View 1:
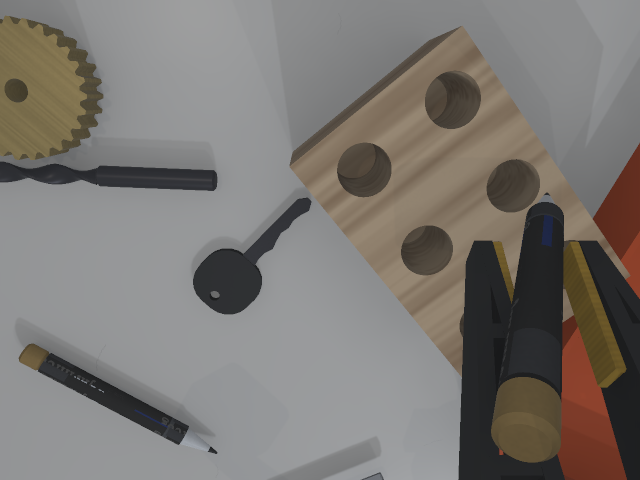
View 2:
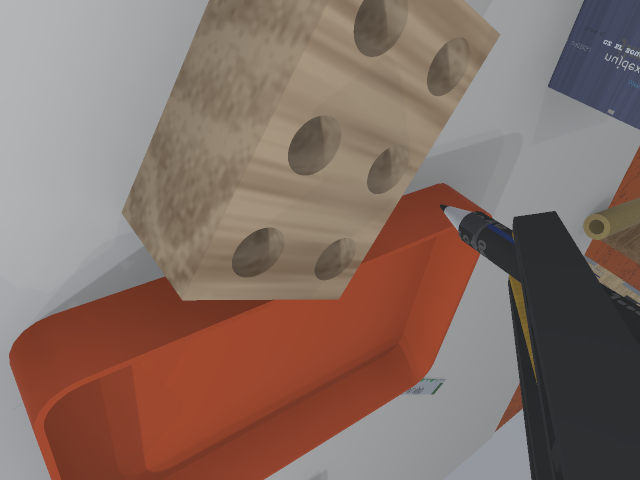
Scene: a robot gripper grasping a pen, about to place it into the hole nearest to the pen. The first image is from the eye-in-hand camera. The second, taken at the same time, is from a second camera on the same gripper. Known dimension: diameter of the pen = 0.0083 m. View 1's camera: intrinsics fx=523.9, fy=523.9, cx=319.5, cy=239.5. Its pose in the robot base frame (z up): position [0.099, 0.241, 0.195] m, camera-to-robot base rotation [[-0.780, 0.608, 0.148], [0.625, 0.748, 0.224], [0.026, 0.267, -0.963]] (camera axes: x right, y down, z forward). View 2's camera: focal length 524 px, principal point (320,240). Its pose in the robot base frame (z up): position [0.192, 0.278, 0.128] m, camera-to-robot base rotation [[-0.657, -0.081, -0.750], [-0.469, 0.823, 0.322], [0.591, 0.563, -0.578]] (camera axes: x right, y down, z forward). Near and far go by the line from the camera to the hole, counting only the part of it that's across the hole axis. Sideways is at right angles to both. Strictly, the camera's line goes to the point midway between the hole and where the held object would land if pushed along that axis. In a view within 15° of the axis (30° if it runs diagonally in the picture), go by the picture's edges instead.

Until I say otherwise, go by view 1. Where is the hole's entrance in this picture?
(513,186)

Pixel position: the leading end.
(547,193)

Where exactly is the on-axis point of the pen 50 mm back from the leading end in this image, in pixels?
(538,290)

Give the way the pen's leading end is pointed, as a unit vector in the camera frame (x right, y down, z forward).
[0.39, -0.43, 0.82]

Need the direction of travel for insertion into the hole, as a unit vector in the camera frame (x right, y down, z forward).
[-0.03, -0.27, 0.96]

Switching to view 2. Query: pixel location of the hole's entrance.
(388,170)

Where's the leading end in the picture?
(440,205)

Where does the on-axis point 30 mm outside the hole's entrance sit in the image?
(466,227)

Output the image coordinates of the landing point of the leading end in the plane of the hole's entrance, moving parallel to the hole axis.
(392,170)

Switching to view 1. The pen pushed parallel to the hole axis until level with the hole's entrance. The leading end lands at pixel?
(518,181)

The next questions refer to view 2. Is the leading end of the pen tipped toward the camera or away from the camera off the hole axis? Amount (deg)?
Away, 27 deg

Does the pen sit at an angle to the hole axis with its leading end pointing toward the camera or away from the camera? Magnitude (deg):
Away, 27 deg

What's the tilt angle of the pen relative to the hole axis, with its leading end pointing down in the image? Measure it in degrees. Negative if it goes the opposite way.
1

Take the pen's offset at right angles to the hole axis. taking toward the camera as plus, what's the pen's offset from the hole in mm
-1.8 mm

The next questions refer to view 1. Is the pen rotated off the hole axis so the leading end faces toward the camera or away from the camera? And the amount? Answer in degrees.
Away, 19 deg

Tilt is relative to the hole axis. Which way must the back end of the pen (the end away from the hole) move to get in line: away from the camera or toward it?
Away from the camera
